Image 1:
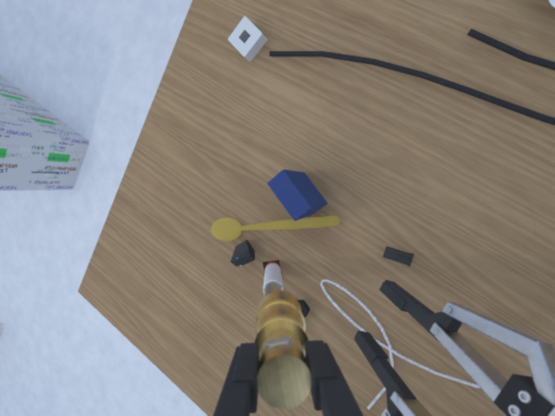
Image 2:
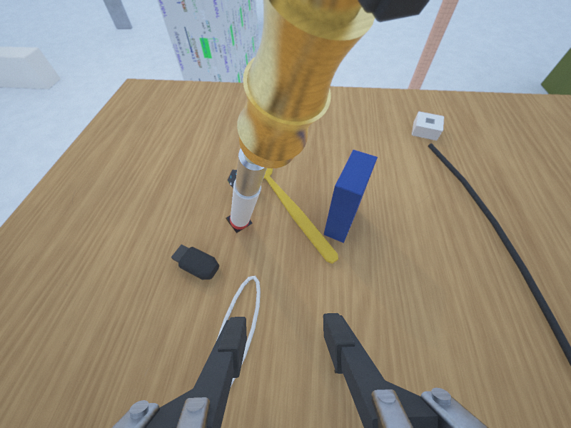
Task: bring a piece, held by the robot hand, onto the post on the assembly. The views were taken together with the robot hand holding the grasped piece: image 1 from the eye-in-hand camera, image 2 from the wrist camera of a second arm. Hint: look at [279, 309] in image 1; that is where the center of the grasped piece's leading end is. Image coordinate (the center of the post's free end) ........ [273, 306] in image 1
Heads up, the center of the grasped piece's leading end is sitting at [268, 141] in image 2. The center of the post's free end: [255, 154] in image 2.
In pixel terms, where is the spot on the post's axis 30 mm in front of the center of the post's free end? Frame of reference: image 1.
[273, 322]
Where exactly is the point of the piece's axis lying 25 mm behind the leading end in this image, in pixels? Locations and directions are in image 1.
[279, 322]
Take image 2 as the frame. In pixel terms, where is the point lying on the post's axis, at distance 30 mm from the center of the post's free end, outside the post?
[264, 113]
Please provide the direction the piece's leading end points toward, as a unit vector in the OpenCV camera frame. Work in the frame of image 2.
[-0.23, 0.30, 0.93]
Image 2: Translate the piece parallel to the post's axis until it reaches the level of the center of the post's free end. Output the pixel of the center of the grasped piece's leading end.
[263, 158]
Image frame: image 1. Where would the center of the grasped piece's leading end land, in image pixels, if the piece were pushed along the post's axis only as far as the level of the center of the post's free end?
[278, 301]
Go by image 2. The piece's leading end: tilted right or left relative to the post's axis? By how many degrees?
1° left
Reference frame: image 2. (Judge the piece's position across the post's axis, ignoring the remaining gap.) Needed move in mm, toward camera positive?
-1.1 mm
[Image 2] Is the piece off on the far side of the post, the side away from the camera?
No
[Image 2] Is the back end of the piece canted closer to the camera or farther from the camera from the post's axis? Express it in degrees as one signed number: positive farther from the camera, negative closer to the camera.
1
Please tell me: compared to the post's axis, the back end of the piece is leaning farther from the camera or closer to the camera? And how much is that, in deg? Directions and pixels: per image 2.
1° farther
